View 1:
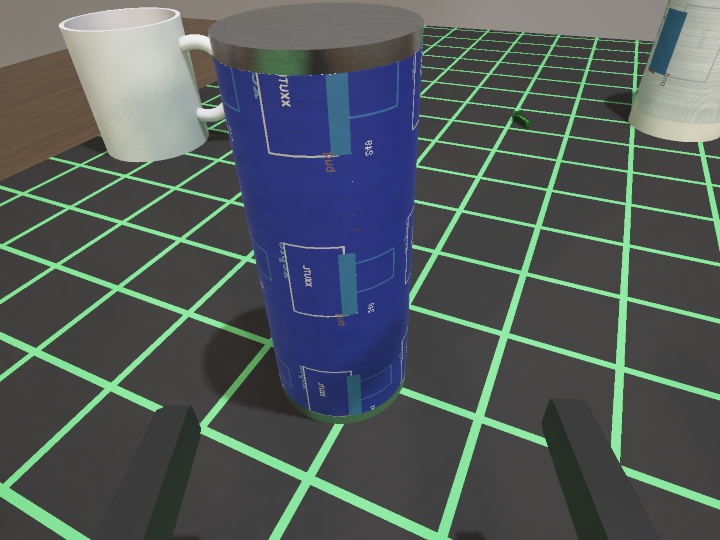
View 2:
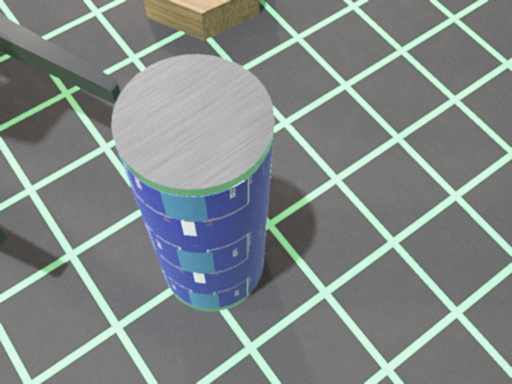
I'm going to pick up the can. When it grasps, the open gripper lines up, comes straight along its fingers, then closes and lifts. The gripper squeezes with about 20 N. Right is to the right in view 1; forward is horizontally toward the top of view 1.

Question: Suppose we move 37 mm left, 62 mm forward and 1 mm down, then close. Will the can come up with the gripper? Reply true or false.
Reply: false

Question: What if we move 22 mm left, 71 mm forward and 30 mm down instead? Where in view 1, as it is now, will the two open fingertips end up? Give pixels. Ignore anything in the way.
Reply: (208, 301) and (412, 297)

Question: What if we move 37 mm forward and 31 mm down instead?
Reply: (249, 372) and (490, 367)
